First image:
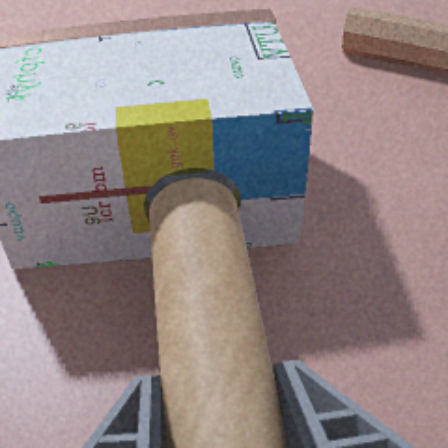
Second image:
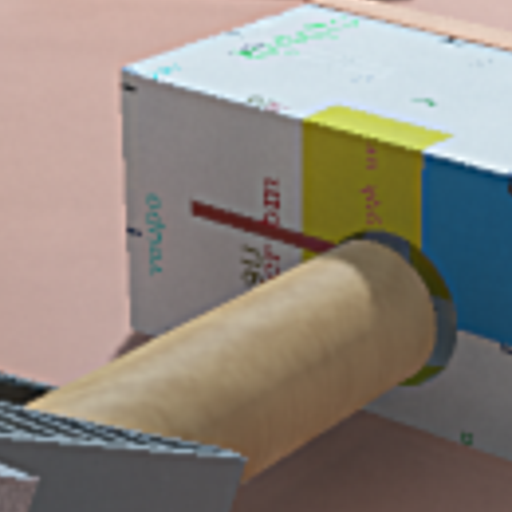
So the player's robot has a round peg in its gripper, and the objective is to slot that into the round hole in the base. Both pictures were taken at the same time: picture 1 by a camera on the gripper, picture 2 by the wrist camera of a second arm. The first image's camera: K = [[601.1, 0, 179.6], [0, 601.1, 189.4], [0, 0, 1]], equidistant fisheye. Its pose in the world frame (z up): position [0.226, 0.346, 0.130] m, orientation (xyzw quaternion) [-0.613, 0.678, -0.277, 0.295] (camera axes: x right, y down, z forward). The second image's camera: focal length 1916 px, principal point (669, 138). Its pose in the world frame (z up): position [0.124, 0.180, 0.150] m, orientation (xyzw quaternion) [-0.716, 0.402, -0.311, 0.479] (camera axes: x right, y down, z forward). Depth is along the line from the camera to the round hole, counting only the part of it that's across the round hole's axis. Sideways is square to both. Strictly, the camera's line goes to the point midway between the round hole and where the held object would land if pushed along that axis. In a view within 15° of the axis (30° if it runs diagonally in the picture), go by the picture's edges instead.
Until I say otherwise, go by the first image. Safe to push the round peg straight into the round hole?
Yes. It's lined up and straight, so push it straight in.
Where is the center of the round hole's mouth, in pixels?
(192, 205)
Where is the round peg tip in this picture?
(193, 211)
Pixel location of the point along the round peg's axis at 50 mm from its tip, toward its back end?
(217, 379)
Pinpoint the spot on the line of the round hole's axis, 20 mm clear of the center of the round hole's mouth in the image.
(199, 262)
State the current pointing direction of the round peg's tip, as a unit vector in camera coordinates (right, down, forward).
[-0.08, -0.66, 0.75]
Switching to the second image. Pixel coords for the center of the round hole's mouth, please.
(388, 308)
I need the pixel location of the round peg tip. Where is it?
(374, 311)
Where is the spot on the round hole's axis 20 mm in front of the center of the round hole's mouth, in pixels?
(305, 357)
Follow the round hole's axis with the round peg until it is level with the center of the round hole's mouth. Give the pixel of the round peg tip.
(388, 303)
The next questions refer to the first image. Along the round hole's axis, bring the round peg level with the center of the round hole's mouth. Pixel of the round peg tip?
(192, 202)
